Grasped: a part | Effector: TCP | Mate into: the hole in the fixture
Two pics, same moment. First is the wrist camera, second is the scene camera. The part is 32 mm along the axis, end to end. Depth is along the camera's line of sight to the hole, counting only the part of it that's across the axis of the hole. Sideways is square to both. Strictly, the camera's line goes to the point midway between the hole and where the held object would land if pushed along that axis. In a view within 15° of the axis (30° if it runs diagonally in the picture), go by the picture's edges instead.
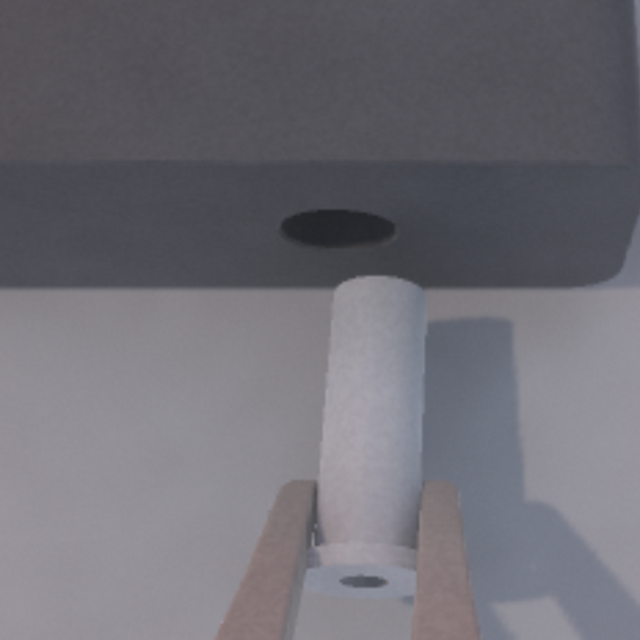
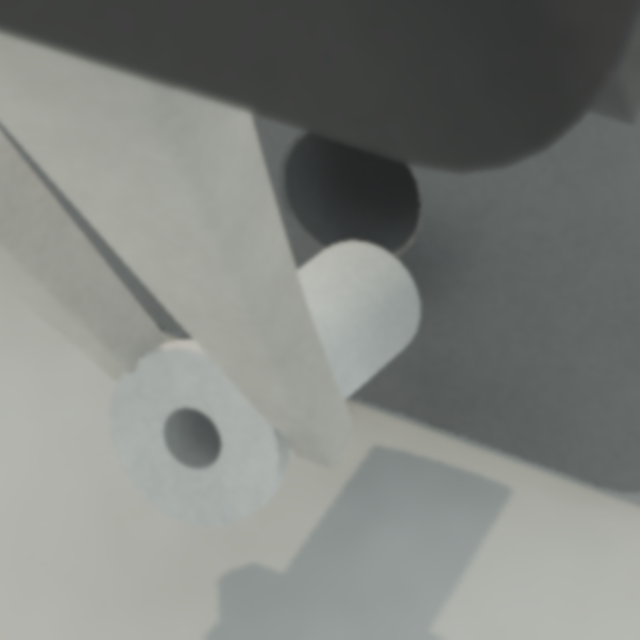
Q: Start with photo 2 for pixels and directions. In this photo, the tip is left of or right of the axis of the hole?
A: Right
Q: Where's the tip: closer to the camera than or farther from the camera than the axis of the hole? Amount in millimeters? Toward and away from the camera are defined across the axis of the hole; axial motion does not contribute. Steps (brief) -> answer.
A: Photo 2: tip at (362,300), hole at (349,194)
Photo 1: tip at (380,296), hole at (338,231)
Let g be the gap along the axis, d the offset away from photo 2's camera, and s the offset to the right in photo 2
s ≈ 7.2 mm
In photo 2 it looks 5.7 mm out along the axis: 0.58 g + 0.81 d - 0.02 s = 5.7
In photo 1 it looks 7.2 mm out along the axis: 0.94 g + 0.32 d + 0.15 s = 7.2
Solving: g = 5.4 mm, d = 3.4 mm
=> Farther, 3.4 mm
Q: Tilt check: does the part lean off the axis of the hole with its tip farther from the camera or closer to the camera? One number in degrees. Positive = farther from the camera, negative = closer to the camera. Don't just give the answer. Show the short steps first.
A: If it were straight, the part would be seen about 37° from end-on
It's seen about 32° from end-on
Its rear end leans 37 - 32 = 5° closer to the camera, so its tip points farther from the camera
=> 5
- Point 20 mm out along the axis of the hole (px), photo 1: (329,408)
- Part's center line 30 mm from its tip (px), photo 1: (365,564)
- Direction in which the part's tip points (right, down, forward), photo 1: [0.01, -0.82, 0.57]
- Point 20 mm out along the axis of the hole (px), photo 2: (247,294)
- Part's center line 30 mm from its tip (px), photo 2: (202,430)
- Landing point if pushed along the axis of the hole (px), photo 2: (387,273)
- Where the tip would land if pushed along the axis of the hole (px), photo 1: (381,251)
